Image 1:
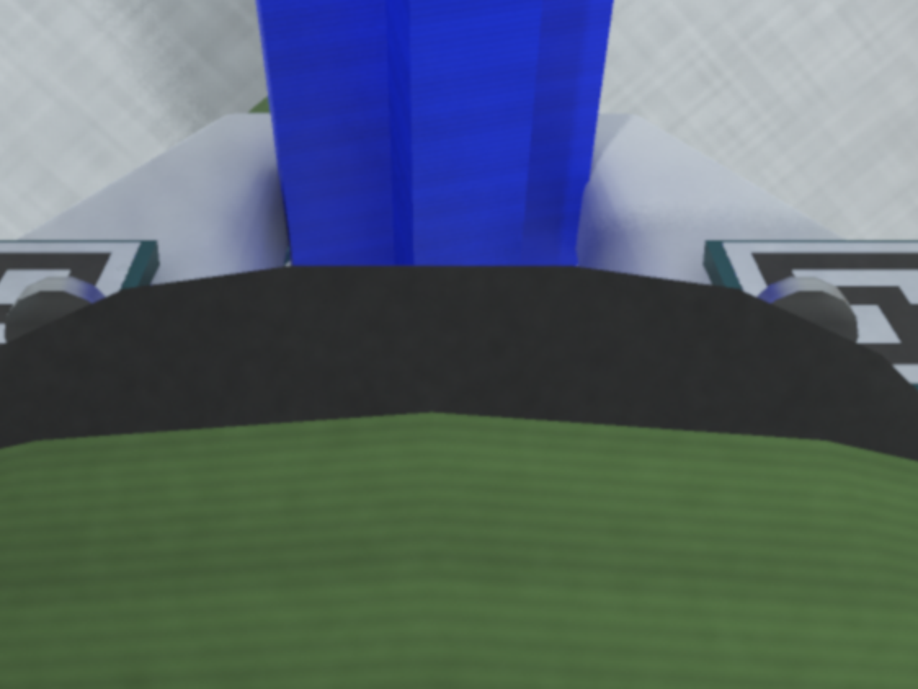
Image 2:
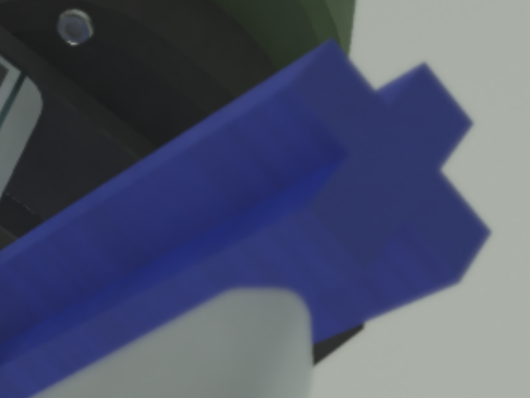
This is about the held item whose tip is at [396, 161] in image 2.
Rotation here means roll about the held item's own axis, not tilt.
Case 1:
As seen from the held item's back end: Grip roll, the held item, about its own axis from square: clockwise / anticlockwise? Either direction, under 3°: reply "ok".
anticlockwise
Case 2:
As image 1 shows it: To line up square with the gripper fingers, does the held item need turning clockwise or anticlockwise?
clockwise
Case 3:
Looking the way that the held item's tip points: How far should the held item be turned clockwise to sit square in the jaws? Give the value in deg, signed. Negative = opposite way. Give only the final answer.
12.6
